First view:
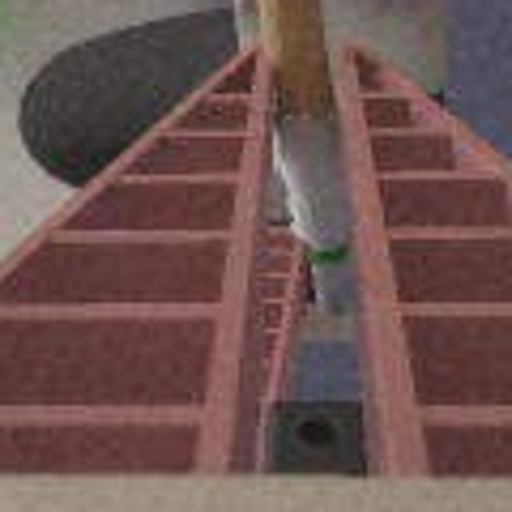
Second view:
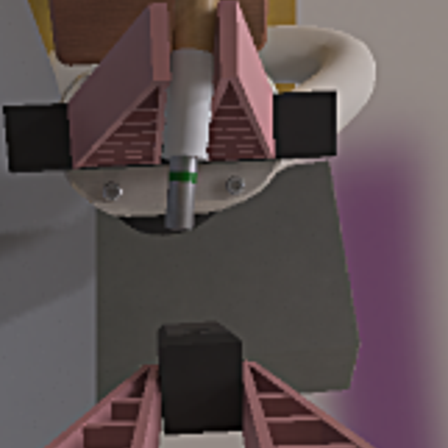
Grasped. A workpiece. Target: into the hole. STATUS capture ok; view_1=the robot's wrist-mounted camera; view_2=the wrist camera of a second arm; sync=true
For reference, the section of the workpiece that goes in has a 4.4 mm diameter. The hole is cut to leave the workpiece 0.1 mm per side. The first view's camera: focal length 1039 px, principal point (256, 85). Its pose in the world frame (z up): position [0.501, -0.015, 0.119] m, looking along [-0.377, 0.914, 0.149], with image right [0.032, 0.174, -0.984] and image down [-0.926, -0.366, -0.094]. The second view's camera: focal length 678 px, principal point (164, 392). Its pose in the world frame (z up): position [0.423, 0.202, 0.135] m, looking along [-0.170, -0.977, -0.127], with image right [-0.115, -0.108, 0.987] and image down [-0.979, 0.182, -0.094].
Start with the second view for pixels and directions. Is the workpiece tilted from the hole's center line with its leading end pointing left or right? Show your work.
Leading end at (178, 228)
30 mm back along its center line: (194, 26)
If it were straight, that would be at (169, 26)
The difference has a component of 25.3 px right
At about 6.59 px/mm, that's 25.3 / 6.59 = 3.8 mm
Its tail end leans asin(3.8 / 30) = 7° that way, so its leading end points left
Final answer: left
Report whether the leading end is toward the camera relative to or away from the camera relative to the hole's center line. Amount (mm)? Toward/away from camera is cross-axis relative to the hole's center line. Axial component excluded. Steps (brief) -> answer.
The second view: leading end at (178, 228), hole at (196, 330)
The first view: leading end at (336, 305), hole at (319, 431)
Let g be the gap along the axis, d the offset away from the second view's camera, and s the offset to the right in the second view
s ≈ -2.1 mm
In the second view it looks 16.3 mm out along the axis: 1.0 g + 0.09 d = 16.3
In the first view it looks 14.2 mm out along the axis: 0.77 g - 0.64 d + 0.03 s = 14.2
Solving: g = 16.5 mm, d = -2.4 mm
Final answer: toward, 2.4 mm
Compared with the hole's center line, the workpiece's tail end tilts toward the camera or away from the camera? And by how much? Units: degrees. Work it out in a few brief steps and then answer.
If it were straight, the workpiece would be seen about 93° from end-on
It's seen about 93° from end-on
Its tail end leans 93 - 93 = 0°
Final answer: 0 deg
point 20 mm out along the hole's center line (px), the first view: (317, 292)
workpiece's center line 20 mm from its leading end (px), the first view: (313, 154)
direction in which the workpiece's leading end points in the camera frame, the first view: [0.16, 0.92, 0.35]
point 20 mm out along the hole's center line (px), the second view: (190, 207)
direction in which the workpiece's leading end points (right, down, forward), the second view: [-0.08, 0.98, 0.18]
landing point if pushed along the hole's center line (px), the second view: (183, 332)
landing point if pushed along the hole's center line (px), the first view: (336, 418)
